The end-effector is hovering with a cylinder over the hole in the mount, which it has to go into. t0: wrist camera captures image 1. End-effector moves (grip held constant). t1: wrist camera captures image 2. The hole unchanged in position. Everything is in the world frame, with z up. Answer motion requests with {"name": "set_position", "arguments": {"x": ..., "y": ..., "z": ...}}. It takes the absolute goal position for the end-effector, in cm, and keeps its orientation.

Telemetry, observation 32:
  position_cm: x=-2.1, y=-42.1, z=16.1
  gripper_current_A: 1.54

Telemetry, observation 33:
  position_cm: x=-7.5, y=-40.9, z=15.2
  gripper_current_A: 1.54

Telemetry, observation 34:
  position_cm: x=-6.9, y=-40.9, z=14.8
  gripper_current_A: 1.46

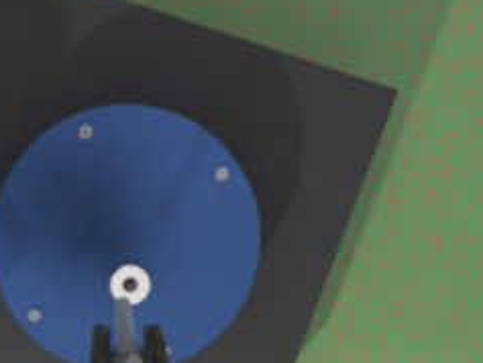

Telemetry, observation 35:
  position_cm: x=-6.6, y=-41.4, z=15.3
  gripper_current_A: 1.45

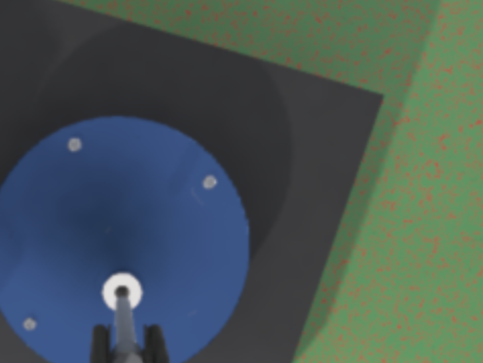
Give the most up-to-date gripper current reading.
1.45 A
